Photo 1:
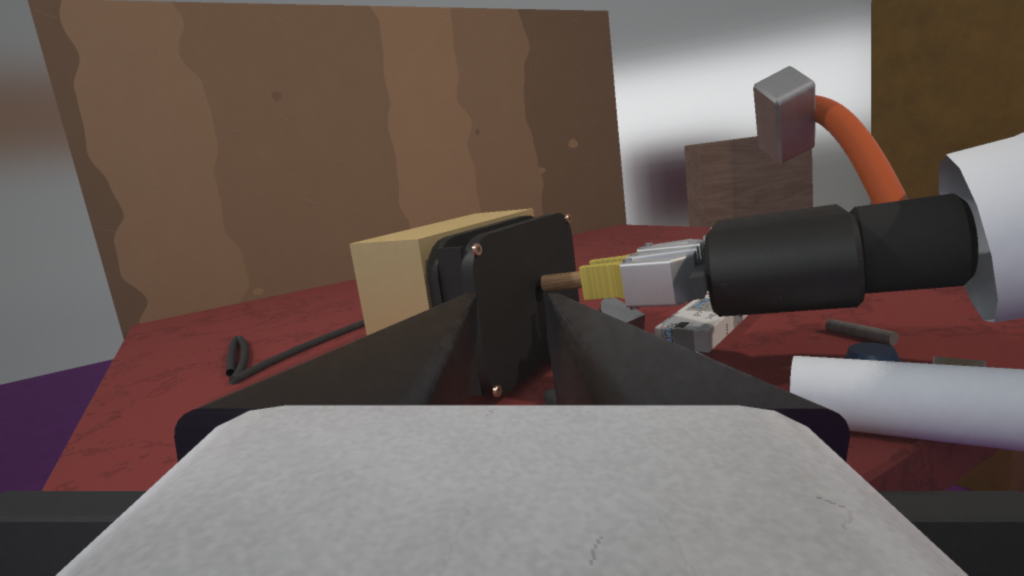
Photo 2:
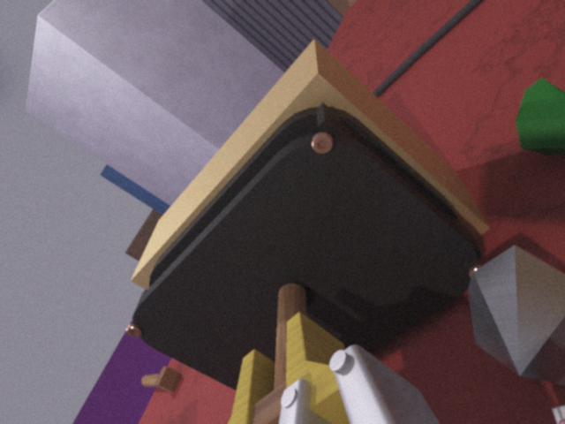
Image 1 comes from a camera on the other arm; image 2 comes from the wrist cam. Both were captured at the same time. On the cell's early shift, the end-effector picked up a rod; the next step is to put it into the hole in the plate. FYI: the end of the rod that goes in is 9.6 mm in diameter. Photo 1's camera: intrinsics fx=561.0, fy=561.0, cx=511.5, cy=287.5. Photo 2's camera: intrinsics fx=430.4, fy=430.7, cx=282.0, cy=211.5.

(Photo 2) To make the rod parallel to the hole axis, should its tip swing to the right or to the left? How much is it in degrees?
right, 1°

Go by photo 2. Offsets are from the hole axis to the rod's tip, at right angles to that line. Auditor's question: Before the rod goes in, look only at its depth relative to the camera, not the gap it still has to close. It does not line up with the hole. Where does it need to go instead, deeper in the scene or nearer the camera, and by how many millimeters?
Deeper in the scene, 4 mm

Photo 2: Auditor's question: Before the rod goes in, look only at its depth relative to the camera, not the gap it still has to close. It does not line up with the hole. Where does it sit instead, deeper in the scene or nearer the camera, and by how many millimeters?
Nearer the camera, 4 mm

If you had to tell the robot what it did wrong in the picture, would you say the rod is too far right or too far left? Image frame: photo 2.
I'd say it's too far left.

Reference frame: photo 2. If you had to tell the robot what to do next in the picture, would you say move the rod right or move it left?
I'd say move it right.

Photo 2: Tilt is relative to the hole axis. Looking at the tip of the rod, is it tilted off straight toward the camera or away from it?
Away
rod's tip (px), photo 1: (544, 283)
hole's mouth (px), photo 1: (539, 293)
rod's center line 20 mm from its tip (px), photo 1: (576, 280)
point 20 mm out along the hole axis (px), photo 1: (570, 293)
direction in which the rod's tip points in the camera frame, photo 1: [-0.90, 0.10, 0.43]
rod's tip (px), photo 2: (292, 294)
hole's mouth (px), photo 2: (302, 296)
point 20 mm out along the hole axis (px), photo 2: (302, 340)
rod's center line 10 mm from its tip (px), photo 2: (292, 313)
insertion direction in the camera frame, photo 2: [0.04, -0.57, 0.82]
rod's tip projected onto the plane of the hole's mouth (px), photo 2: (292, 287)
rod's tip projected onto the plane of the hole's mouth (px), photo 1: (538, 283)
